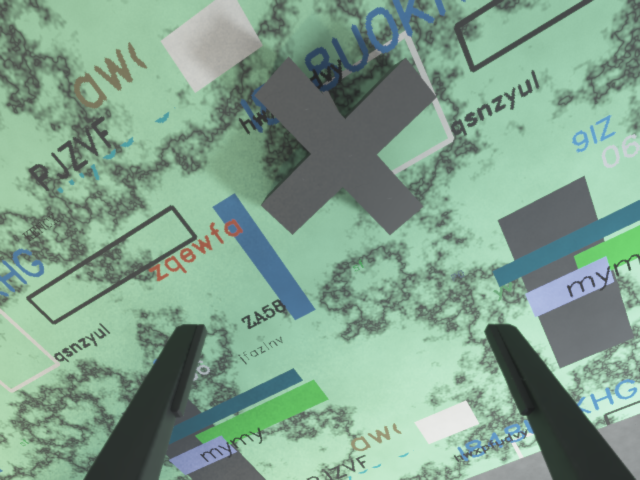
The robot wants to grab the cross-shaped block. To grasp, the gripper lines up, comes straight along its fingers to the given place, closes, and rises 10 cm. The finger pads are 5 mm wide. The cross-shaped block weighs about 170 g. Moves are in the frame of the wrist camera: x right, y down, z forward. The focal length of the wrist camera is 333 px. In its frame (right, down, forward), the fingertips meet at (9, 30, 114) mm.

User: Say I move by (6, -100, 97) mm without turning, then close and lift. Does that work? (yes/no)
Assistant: yes

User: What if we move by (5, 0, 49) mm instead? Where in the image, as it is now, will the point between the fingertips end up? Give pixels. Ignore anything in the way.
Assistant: (348, 300)

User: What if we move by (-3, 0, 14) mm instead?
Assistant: (335, 317)

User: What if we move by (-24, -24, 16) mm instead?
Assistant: (281, 255)

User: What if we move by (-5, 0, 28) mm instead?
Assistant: (329, 310)
